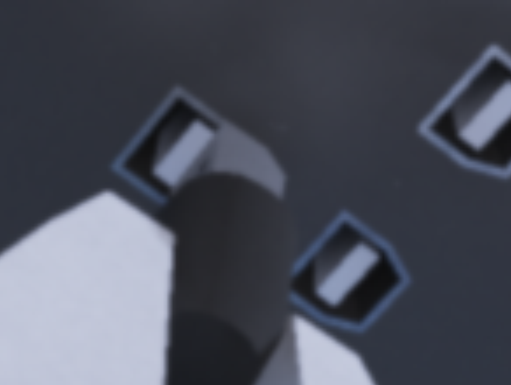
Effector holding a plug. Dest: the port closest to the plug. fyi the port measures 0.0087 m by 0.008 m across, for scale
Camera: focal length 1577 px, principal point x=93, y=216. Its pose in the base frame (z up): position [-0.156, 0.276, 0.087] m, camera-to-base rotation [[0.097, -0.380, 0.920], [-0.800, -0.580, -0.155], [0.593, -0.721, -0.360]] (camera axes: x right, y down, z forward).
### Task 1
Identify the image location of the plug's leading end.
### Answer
x=233, y=174
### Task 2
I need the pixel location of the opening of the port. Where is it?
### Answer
x=183, y=156
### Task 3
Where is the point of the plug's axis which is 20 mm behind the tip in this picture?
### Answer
x=207, y=290
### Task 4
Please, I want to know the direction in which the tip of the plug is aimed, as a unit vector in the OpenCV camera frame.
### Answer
[0.17, -0.48, 0.86]
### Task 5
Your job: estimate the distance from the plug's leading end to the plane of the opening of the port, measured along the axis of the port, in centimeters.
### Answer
0.36
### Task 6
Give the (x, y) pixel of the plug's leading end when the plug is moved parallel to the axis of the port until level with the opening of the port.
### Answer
x=233, y=160
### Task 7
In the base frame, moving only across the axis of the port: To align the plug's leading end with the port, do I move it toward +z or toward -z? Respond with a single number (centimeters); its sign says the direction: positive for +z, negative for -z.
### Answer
-0.26
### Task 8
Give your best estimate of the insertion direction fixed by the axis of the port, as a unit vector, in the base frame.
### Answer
[1.00, 0.00, 0.00]
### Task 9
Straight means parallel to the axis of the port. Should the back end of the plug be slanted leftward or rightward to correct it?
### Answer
It should be slanted rightward.
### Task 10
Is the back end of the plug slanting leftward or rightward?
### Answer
It slants leftward.
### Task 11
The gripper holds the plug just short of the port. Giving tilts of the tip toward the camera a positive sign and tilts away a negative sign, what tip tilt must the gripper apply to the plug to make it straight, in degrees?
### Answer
-7°
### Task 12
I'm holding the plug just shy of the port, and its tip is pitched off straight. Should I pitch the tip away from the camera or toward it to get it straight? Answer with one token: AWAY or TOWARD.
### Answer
AWAY
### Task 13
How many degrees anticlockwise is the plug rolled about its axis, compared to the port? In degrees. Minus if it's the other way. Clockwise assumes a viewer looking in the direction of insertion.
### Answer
+3
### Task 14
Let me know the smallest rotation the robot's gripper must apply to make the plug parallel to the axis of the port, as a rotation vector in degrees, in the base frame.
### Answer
[0, 8, 0]
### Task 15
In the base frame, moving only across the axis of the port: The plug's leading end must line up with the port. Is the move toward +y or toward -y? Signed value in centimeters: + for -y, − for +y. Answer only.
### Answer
-0.37
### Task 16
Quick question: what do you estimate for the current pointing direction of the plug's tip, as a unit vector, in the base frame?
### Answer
[0.99, 0.00, 0.14]
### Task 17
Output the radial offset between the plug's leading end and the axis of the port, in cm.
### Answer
0.45
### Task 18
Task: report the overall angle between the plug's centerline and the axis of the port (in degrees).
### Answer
8
